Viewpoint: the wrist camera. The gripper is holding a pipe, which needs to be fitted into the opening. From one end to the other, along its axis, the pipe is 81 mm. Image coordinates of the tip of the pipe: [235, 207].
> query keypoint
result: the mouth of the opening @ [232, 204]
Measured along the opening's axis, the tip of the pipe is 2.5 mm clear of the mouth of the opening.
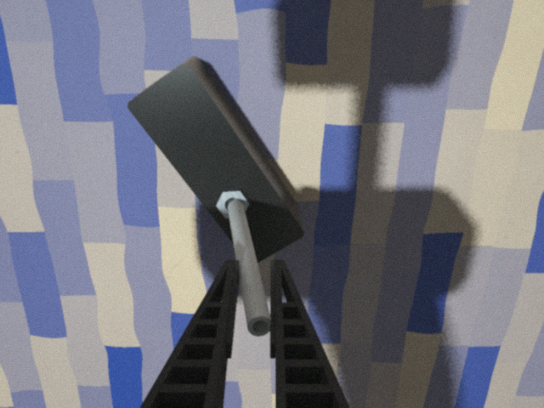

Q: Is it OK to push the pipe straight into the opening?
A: No. Tilt the pipe's back end 6 deg to the left, pivoting on its tip. Shift the pipe 1.3 mm to the left. Then guide it straight in.
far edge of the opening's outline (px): [232, 212]
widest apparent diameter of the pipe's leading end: 16 px
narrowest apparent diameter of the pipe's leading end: 14 px
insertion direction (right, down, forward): [-0.04, -0.40, 0.91]
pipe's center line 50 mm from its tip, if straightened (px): [230, 270]
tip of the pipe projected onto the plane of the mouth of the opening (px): [235, 204]
